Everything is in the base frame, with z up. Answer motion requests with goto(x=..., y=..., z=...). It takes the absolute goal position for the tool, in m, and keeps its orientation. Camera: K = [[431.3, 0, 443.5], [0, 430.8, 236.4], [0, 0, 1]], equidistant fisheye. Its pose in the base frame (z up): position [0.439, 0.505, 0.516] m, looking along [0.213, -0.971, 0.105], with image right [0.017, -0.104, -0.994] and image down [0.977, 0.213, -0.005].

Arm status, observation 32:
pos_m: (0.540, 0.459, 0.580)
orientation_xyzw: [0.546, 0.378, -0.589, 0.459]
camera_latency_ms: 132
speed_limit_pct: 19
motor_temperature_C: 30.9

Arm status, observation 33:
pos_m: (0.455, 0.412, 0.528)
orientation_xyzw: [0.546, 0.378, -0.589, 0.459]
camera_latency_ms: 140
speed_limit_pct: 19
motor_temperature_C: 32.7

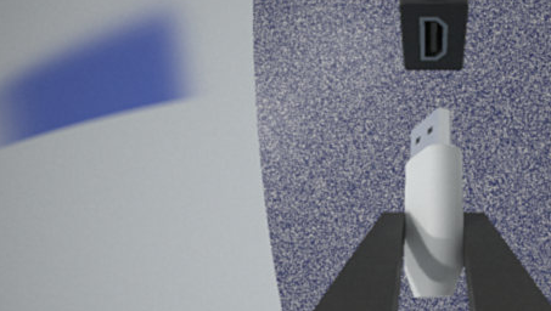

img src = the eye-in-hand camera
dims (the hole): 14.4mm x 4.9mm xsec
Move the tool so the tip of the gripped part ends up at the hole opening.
goto(x=0.432, y=0.399, z=0.529)
